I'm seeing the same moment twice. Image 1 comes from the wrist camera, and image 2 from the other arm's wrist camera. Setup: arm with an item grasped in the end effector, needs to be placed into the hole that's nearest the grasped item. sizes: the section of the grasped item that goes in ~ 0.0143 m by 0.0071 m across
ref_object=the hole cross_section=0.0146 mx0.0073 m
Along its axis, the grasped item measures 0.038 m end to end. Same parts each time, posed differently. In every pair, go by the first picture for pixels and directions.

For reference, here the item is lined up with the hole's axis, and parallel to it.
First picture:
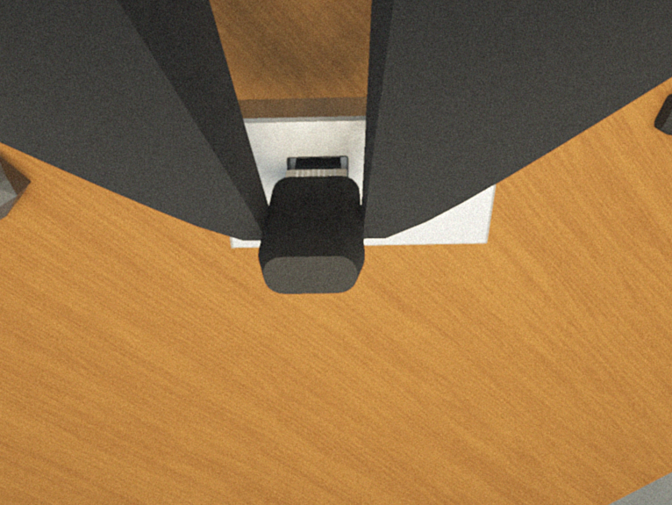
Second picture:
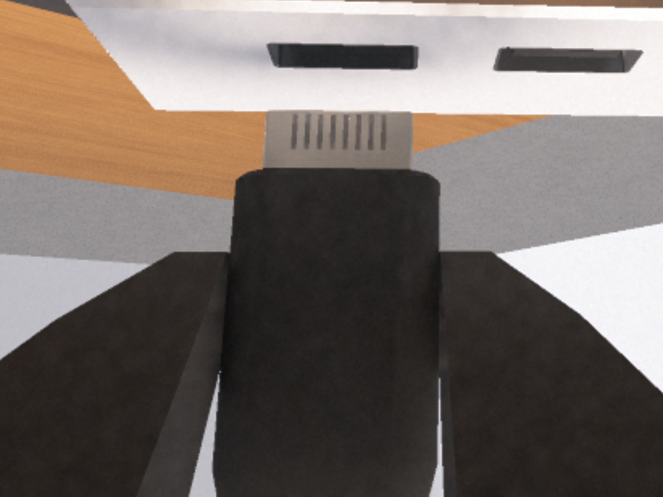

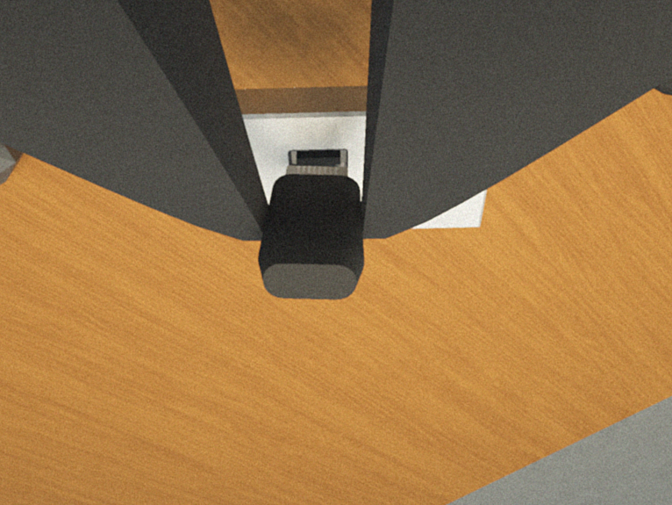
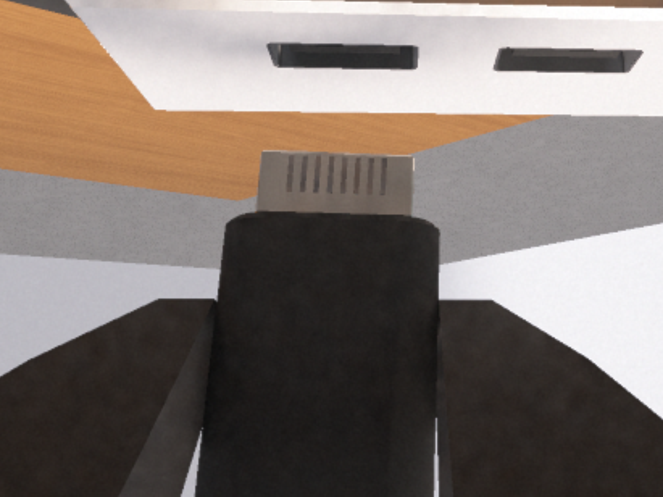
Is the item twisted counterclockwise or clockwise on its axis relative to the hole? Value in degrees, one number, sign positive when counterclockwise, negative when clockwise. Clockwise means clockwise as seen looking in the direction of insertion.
-3

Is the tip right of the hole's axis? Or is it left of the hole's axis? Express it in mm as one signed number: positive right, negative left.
-0.1

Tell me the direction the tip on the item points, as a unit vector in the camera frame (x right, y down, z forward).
[0.01, -0.60, 0.80]

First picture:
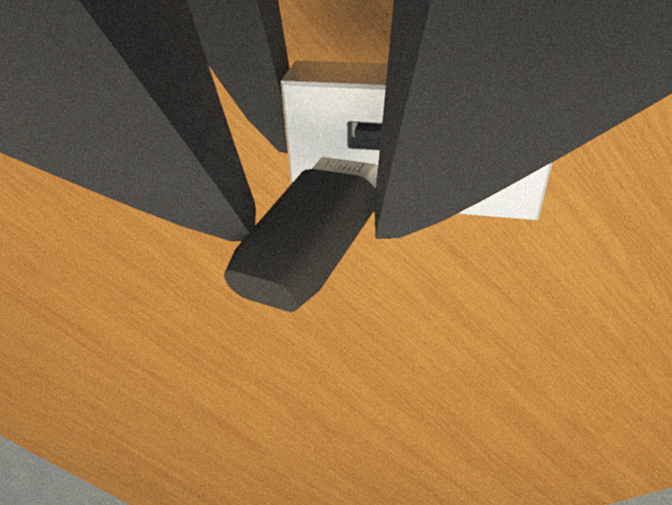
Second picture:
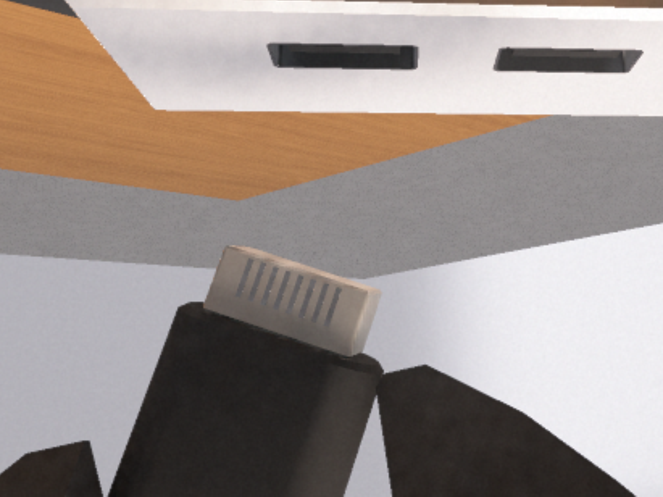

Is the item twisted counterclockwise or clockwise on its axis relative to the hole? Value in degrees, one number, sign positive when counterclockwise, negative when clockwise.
8

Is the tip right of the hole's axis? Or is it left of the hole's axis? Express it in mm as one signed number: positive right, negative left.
-3.0

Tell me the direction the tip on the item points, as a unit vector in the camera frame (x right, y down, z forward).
[0.47, -0.68, 0.57]

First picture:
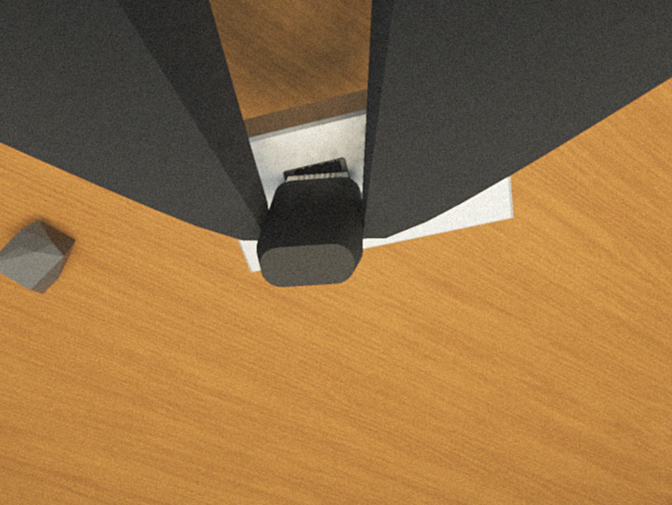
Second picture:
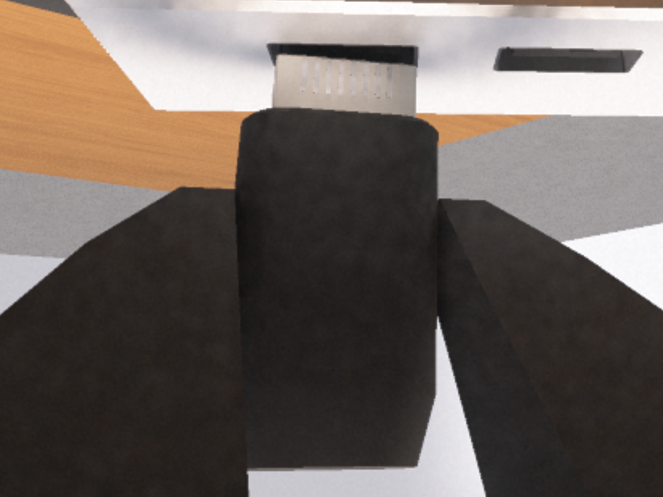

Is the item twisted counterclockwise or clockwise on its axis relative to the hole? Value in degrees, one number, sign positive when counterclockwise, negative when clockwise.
-9

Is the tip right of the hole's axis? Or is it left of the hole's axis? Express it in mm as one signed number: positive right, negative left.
0.5

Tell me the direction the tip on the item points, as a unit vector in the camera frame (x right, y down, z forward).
[0.03, -0.47, 0.88]
